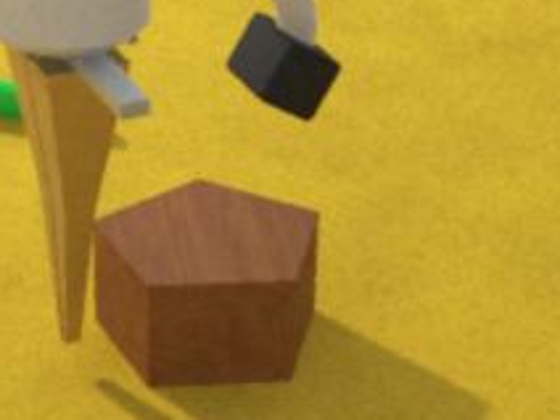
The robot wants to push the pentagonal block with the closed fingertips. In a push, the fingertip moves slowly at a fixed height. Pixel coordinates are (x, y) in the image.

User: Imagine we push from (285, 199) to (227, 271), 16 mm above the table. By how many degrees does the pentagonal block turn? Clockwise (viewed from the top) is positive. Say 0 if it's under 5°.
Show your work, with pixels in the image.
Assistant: In the image, it goes mostly down.
The center of mass is at (210, 284). Projected to the push's height, it's at (209, 296).
The push's line passes through the center of mass.
Pushing down, through the center of mass, slides it with almost no turn.
Answer: 0
